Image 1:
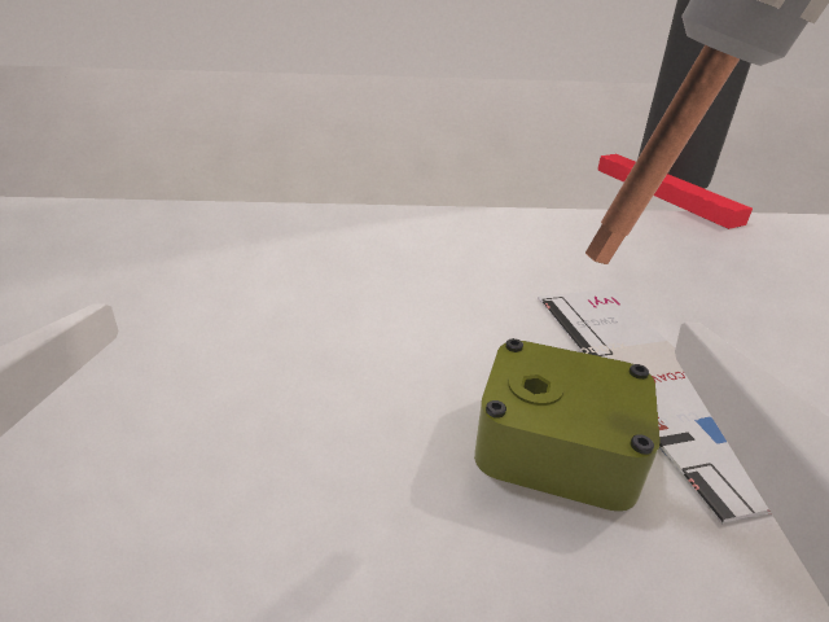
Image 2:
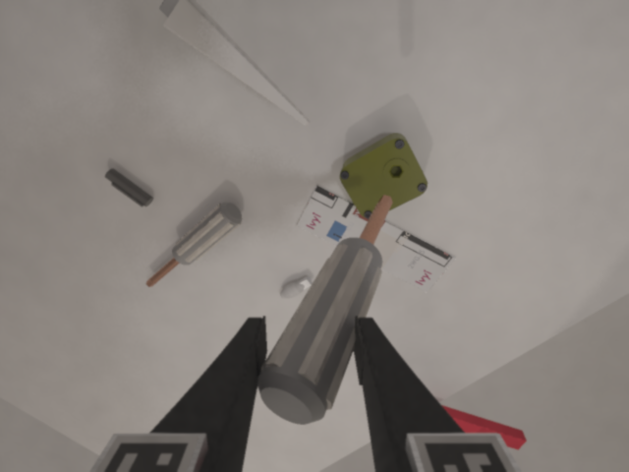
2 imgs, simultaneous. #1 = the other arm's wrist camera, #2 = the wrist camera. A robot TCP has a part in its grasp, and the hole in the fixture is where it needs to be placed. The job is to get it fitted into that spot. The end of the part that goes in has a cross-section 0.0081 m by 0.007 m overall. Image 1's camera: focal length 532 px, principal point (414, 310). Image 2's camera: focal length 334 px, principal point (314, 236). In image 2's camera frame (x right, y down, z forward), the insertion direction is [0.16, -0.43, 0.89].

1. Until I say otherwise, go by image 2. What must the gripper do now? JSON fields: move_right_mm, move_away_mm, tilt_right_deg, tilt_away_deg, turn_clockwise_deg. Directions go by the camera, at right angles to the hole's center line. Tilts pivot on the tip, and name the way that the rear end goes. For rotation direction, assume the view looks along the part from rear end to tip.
{"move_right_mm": 9.2, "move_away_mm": -2.7, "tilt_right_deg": 15, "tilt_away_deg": -6, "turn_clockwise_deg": -9}
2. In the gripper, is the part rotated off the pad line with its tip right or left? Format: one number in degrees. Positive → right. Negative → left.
23
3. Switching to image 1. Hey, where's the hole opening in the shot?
(536, 384)
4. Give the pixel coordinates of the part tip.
(596, 257)
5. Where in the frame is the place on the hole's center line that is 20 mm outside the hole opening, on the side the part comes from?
(545, 336)
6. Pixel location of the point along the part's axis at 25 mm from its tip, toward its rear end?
(645, 178)
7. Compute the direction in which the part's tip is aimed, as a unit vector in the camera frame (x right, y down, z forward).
[-0.29, 0.75, 0.59]
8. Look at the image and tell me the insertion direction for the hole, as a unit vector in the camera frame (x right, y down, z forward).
[-0.03, 0.84, 0.55]
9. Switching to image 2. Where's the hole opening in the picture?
(396, 171)
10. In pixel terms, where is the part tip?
(386, 200)
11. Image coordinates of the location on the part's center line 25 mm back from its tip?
(376, 221)
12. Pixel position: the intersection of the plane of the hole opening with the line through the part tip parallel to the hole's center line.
(384, 177)
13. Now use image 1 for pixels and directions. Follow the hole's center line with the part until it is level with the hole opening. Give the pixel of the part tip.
(564, 391)
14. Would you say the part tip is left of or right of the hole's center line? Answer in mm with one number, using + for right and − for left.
9.6
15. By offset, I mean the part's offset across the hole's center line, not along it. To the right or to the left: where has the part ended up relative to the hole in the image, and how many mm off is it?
To the right, 9.6 mm
